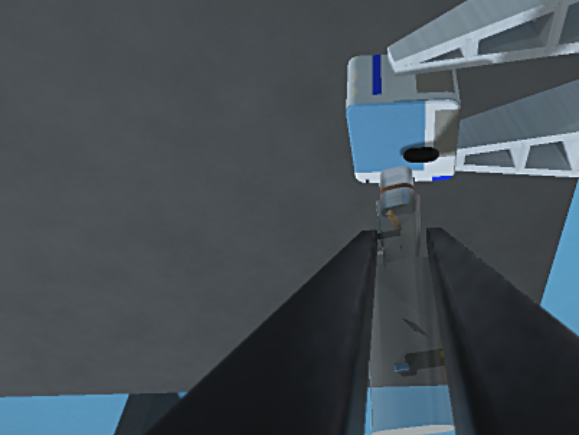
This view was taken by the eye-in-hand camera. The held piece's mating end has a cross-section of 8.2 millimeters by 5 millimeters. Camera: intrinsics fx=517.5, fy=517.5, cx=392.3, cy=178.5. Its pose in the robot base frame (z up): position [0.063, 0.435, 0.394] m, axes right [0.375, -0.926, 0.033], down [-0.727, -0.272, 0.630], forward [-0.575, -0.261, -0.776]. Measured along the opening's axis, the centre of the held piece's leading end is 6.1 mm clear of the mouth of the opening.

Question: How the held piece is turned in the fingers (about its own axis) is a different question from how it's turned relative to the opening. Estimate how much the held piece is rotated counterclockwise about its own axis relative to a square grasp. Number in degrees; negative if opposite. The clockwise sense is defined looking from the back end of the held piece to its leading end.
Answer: 17
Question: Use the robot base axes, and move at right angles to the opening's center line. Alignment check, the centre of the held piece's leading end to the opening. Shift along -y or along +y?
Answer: -y
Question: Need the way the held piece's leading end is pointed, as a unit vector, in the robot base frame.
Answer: [0.26, 0.13, -0.96]
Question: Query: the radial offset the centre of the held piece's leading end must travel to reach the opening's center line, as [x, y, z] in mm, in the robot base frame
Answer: [1.9, -6.3, -0.1]
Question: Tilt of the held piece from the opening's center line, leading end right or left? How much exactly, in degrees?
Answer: 2° left
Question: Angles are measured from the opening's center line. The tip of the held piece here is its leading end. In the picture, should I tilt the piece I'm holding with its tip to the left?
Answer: No
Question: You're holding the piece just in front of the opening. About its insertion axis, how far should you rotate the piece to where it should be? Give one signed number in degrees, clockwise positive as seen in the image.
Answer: +17°
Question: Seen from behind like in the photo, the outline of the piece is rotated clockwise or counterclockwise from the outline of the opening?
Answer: counterclockwise
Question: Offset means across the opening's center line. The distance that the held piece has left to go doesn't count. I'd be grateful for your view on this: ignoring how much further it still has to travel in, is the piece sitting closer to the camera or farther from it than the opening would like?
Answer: closer
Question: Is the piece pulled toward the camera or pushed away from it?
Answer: pulled
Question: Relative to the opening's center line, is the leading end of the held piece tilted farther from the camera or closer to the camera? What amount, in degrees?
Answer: 3° closer
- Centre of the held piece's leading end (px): (395, 173)
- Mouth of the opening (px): (421, 155)
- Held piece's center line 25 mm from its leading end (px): (402, 268)
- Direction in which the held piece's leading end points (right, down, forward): [-0.05, -0.83, 0.56]
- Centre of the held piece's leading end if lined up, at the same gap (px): (422, 174)
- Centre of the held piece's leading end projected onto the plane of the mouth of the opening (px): (395, 153)
